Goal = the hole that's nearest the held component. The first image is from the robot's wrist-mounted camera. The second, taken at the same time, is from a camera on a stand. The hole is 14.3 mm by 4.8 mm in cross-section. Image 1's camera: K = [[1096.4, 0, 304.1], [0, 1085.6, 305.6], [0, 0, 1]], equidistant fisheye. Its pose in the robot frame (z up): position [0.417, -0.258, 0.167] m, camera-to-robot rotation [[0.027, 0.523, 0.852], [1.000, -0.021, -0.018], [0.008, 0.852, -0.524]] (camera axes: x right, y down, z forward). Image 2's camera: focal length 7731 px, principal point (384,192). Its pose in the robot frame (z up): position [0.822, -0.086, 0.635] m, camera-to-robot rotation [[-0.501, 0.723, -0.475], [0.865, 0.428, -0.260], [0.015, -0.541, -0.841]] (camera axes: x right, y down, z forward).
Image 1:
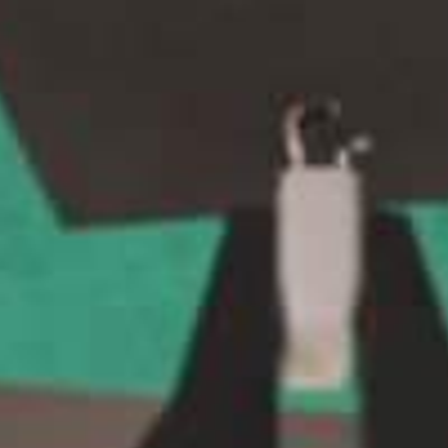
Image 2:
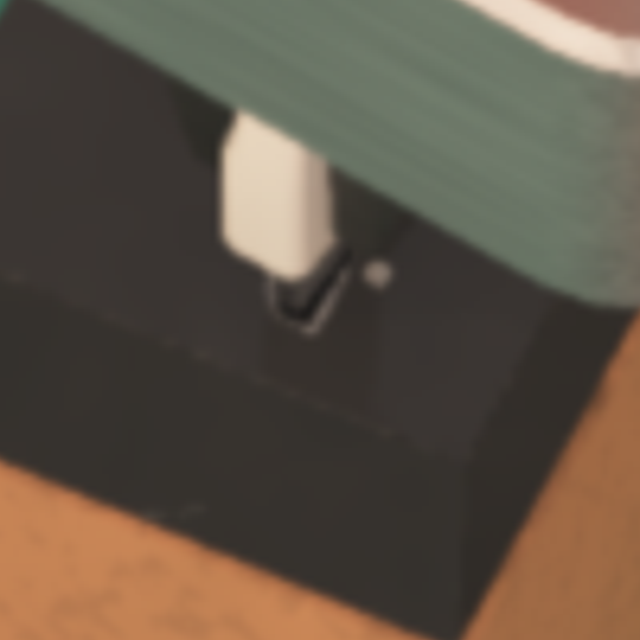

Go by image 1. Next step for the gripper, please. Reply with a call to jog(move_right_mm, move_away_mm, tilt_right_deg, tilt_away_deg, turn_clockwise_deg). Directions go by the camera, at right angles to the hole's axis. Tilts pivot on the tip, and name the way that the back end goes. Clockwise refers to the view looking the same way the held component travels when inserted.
jog(0.0, 0.1, 1, -1, -8)
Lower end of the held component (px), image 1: (316,154)
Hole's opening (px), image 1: (316,145)
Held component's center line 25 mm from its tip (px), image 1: (317,338)
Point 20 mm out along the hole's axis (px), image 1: (319,285)
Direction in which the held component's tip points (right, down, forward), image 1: [0.00, -0.86, 0.51]
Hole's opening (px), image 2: (322,253)
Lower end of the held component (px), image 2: (322,242)
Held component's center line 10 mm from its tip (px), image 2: (321,178)
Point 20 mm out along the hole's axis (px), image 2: (324,123)
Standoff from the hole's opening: 2 mm
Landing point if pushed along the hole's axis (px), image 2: (322,251)
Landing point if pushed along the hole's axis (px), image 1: (316,144)
